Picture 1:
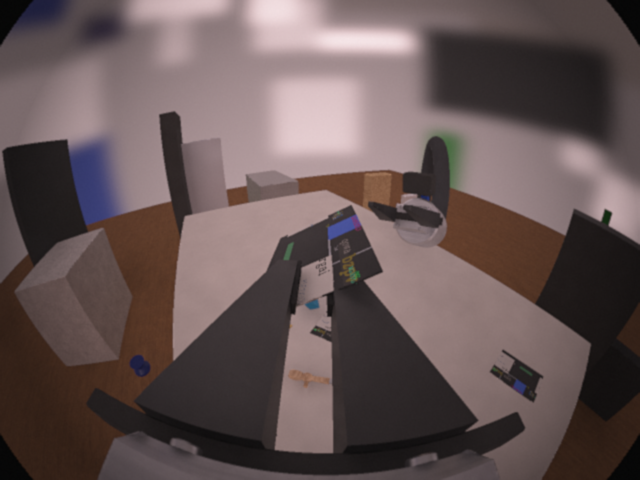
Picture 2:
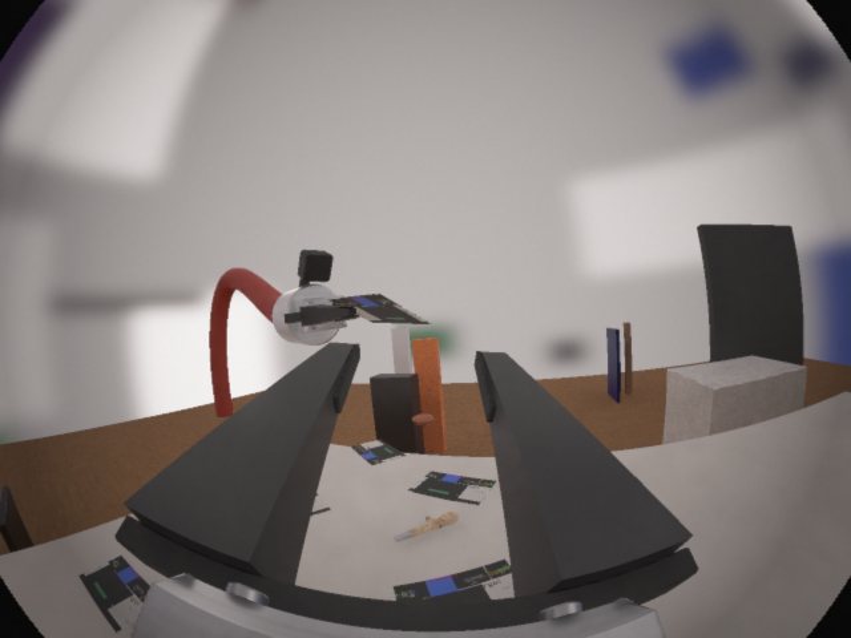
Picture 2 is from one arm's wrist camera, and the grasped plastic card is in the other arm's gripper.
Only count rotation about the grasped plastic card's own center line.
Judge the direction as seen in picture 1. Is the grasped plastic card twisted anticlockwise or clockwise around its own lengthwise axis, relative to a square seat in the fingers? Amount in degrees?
30 degrees anticlockwise
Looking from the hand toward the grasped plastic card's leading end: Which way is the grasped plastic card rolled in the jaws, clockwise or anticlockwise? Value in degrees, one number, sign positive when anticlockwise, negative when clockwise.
30
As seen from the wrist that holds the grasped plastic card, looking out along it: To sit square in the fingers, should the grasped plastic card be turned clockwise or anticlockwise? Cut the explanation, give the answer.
clockwise
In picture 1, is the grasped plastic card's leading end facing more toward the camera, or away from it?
away
